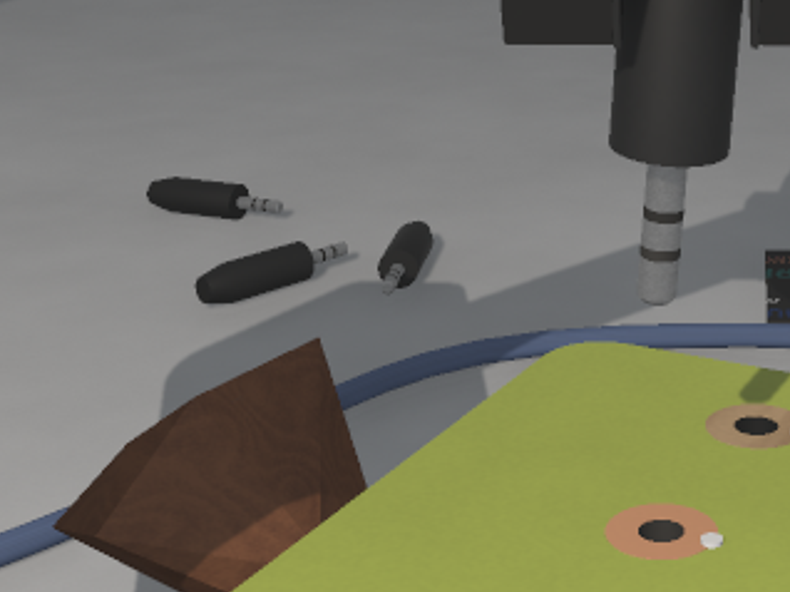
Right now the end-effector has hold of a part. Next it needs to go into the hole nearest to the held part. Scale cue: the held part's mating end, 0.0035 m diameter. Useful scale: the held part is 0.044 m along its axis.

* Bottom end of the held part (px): (656, 300)
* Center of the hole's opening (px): (661, 531)
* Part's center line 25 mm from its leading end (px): (679, 23)
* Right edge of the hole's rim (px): (684, 531)
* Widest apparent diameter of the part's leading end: 28 px
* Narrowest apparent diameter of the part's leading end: 11 px
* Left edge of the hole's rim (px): (637, 531)
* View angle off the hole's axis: 62°
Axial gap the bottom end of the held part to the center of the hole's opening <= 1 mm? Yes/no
No
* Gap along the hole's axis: 22.4 mm
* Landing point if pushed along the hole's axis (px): (656, 539)
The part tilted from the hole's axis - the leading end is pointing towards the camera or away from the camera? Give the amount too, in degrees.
Away, 3°
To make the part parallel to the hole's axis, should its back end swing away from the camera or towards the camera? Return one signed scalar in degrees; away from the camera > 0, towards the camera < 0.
+3
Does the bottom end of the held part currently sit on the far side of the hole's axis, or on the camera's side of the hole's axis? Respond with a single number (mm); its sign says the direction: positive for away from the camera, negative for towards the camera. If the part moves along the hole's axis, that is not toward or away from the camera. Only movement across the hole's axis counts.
-1.5
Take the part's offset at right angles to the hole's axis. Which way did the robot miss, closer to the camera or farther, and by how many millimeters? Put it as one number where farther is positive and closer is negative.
-1.5 mm
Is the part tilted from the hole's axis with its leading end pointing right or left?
Left
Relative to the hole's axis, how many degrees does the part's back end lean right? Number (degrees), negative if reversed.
+5
